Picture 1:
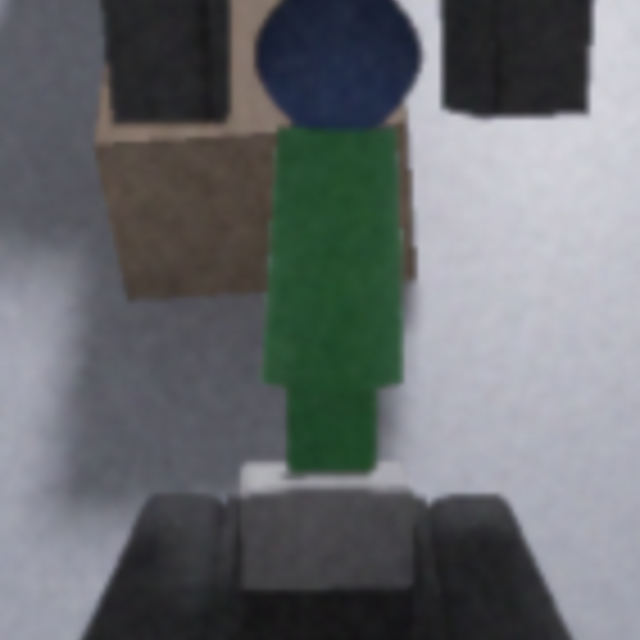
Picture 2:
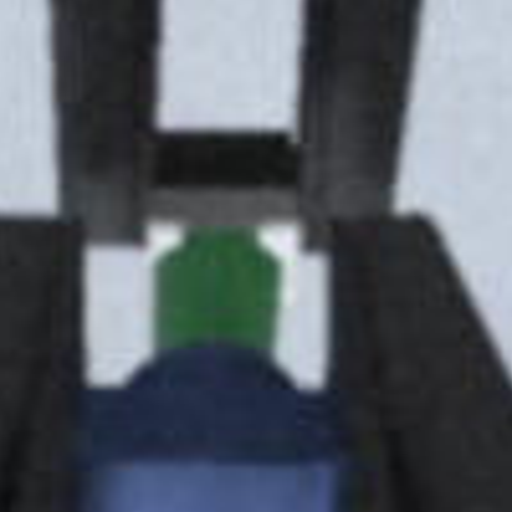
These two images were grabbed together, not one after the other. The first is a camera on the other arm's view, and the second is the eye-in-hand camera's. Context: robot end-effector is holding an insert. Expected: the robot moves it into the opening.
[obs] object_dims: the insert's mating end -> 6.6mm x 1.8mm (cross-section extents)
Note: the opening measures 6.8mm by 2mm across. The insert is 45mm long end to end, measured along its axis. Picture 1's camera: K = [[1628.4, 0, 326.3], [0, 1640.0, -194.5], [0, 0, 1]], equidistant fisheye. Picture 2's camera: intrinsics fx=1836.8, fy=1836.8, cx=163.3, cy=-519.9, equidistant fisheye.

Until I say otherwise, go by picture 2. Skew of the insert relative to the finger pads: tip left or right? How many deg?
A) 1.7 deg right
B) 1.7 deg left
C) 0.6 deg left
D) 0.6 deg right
A
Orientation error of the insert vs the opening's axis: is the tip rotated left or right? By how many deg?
1.2 deg right
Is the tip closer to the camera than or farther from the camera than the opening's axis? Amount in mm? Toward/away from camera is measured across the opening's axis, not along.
3.1 mm closer
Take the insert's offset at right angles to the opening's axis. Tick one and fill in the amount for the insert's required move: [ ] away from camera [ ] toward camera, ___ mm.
Away from camera, 3.1 mm
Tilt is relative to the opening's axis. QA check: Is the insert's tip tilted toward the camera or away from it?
The tip is tilted 2.3° away from the camera.
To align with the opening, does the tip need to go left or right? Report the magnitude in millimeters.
0.3 mm right
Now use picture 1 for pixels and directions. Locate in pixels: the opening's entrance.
(325, 475)
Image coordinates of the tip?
(331, 470)
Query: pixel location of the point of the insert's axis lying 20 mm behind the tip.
(336, 197)
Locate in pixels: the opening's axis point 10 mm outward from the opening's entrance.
(324, 343)
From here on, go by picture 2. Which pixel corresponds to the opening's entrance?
(224, 266)
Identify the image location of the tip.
(220, 237)
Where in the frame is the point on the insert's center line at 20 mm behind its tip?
(214, 339)
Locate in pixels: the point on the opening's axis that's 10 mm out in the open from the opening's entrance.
(224, 319)
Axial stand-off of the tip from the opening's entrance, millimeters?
1.2 mm
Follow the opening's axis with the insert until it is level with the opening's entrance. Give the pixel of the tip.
(220, 231)
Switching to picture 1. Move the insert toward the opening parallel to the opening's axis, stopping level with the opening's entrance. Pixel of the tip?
(331, 486)
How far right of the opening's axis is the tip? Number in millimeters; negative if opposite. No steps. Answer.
0.4
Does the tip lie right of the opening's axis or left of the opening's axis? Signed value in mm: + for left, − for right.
-0.4
